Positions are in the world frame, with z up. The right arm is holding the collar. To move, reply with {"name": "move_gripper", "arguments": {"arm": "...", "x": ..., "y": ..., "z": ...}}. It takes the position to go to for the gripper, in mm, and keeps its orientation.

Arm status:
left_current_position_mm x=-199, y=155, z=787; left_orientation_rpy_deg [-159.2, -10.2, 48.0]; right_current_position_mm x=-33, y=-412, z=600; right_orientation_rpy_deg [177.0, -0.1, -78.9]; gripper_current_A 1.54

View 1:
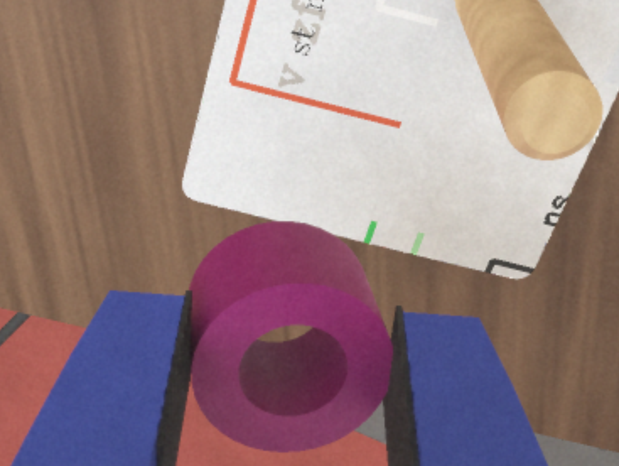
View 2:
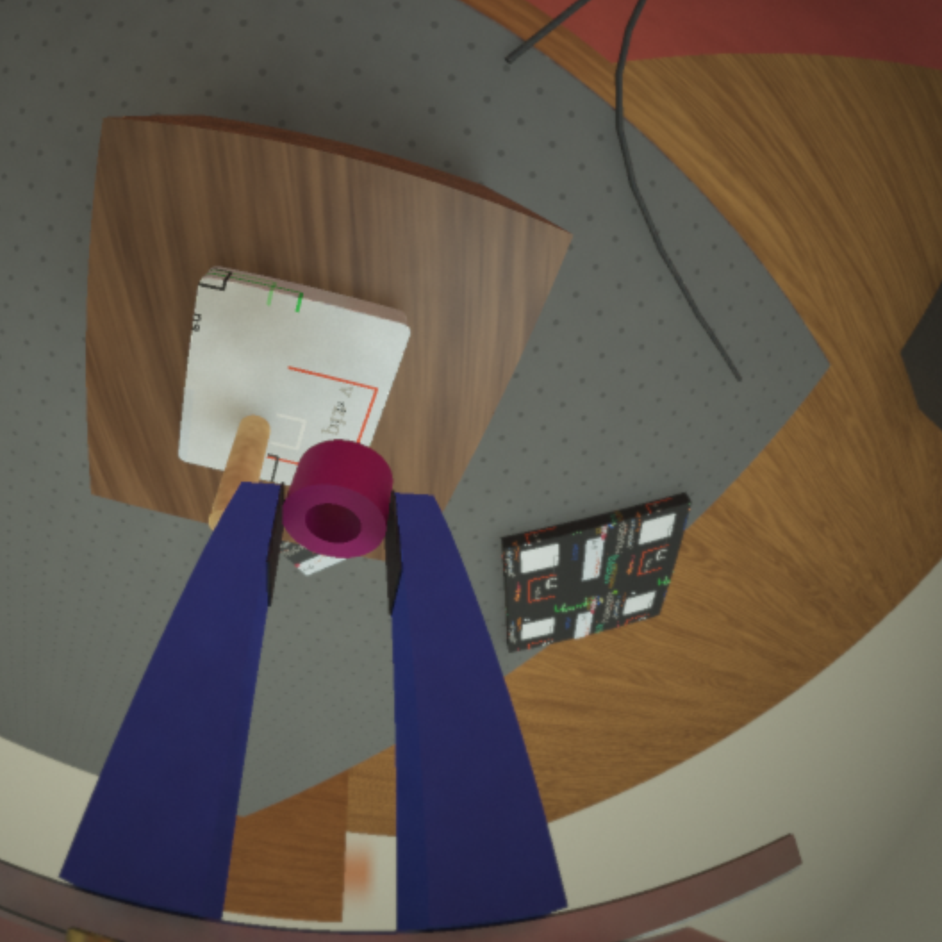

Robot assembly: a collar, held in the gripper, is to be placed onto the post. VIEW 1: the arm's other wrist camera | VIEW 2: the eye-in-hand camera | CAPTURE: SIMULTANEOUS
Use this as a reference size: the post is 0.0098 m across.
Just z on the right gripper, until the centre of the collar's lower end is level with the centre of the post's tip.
{"name": "move_gripper", "arguments": {"arm": "right", "x": -33, "y": -412, "z": 596}}
